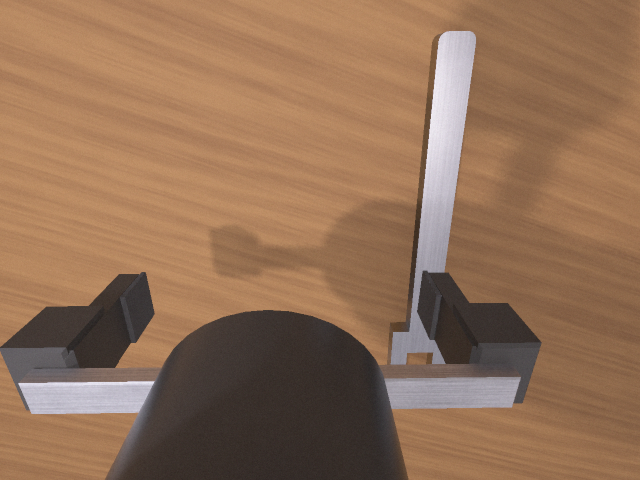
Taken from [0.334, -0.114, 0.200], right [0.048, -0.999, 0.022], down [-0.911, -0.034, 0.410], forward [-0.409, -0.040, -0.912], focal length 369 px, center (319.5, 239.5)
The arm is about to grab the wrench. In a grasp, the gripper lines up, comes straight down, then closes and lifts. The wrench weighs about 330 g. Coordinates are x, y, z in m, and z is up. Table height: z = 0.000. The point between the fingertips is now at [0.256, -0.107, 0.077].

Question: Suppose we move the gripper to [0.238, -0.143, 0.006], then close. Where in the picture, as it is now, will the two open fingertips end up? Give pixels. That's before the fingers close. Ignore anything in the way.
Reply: [265, 256] and [442, 255]

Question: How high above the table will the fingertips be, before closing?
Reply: 0.006 m

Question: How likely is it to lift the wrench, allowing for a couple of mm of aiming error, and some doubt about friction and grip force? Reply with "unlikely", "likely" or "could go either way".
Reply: could go either way
